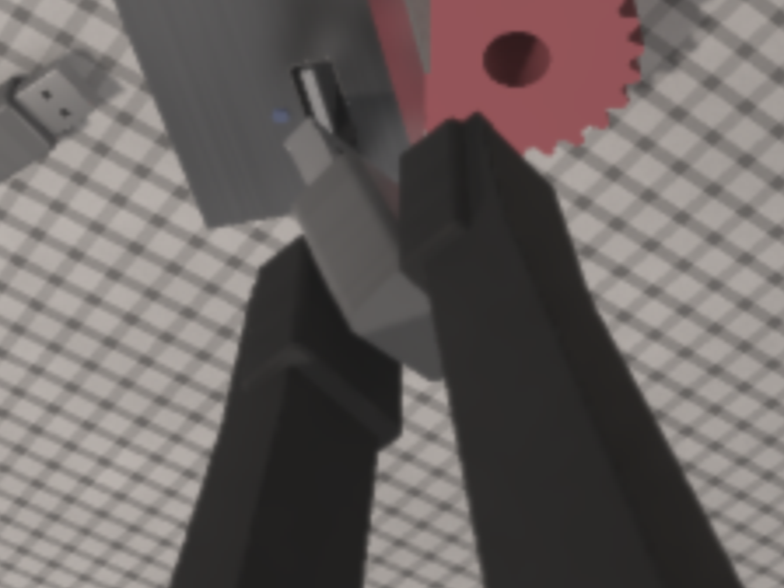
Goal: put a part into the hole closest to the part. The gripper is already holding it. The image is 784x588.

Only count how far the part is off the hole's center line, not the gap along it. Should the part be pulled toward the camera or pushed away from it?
pulled
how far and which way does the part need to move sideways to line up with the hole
1.3 mm left
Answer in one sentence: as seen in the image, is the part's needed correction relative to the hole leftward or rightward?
Its needed correction is leftward.
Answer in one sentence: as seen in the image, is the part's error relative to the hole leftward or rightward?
Its error is rightward.
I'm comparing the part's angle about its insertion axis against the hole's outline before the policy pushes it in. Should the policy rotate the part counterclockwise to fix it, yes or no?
No.
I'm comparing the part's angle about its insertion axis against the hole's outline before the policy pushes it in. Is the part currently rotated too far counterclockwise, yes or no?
Yes.
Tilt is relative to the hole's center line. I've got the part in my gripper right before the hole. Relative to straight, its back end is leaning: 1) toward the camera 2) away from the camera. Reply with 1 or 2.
1
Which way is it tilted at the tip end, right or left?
left
